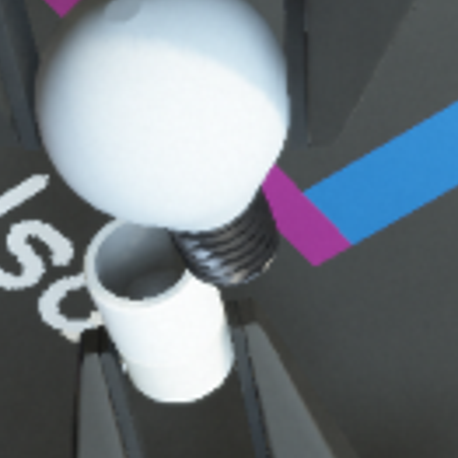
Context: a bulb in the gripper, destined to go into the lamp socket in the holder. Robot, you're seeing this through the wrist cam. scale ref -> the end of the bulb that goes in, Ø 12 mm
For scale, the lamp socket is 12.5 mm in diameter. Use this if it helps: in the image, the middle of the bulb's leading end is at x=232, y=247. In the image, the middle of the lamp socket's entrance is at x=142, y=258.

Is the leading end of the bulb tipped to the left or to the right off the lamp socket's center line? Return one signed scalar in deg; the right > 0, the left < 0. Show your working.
Leading end at x=232, y=247
30 mm back along its center line: x=155, y=80
If it were straight, that would be at x=185, y=79
The difference has a component of 28.9 px to the left
At about 10.01 px/mm, that's 28.9 / 10.01 = 2.9 mm
Its back end leans asin(2.9 / 30) = 6° that way, so its leading end points to the right
Answer: 6
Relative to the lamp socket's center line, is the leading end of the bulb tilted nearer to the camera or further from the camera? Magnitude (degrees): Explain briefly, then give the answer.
Leading end at x=232, y=247
30 mm back along its center line: x=155, y=80
If it were straight, that would be at x=185, y=79
The difference has a component of 9.7 px further from the camera
At about 7.3 px/mm, that's 9.7 / 7.3 = 1.3 mm
Its back end leans asin(1.3 / 30) = 2° that way, so its leading end points nearer to the camera
Answer: 2° nearer
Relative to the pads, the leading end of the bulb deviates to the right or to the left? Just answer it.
right
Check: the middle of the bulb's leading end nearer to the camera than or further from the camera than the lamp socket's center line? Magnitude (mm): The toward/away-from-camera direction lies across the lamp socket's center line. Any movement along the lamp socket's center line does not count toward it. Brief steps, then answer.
Leading end at x=232, y=247, lamp socket at x=142, y=258
Gap along the axis ≈ 7.6 mm
Pushed straight in, it lands at x=242, y=282
Its miss has a component of 54.3 px nearer to the camera
Scale that way ≈ 6.61 px/mm
Offset = 54.3 / 6.61 = 8.2 mm
Answer: 8.2 mm nearer
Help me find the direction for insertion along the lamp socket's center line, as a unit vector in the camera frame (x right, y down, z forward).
[0.09, 0.64, 0.76]
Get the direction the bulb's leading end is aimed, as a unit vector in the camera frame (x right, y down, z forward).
[0.20, 0.64, 0.74]
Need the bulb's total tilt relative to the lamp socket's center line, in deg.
6
